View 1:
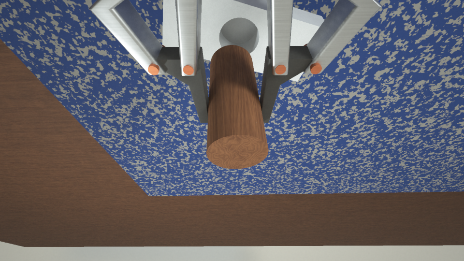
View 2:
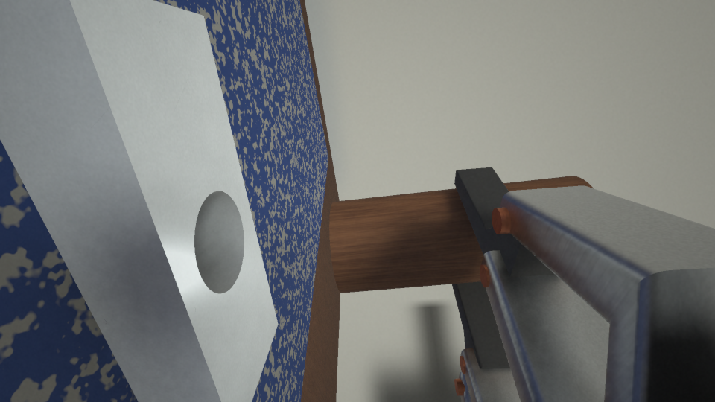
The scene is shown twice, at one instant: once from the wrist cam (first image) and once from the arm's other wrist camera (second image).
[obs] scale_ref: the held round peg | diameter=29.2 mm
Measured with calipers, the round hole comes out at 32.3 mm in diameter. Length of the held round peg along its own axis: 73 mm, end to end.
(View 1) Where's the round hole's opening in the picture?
[239, 38]
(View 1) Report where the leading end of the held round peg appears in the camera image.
[231, 64]
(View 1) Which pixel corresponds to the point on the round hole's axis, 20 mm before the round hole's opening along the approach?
[239, 52]
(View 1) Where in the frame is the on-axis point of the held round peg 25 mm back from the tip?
[233, 88]
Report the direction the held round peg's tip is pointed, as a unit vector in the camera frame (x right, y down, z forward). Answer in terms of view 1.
[-0.04, -0.77, 0.63]
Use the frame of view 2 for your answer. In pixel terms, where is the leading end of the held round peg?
[338, 246]
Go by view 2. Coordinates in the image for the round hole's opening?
[223, 241]
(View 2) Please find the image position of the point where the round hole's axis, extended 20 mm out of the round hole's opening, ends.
[284, 237]
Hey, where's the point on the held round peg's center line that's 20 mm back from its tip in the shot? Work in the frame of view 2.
[400, 240]
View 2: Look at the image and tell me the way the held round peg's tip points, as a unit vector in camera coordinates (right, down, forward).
[-0.99, 0.11, 0.09]
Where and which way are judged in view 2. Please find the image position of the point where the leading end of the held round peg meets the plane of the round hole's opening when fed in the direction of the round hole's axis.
[229, 253]
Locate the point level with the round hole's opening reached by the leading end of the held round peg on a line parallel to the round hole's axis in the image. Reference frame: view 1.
[231, 38]
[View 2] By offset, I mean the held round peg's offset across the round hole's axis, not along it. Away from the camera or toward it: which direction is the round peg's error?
Away from the camera.
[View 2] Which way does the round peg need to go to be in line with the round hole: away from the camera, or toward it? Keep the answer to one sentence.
It needs to go toward the camera.
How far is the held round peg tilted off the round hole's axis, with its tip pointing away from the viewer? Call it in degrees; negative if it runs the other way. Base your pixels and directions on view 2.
2
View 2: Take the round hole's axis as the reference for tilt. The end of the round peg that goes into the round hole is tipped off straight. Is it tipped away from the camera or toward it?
away
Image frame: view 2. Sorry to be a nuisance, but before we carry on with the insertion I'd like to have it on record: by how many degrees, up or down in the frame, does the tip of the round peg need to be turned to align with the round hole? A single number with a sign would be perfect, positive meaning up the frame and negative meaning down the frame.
+2°
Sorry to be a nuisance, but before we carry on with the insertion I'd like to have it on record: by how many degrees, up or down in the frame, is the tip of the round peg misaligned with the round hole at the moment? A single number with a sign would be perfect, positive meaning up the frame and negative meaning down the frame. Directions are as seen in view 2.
-2°
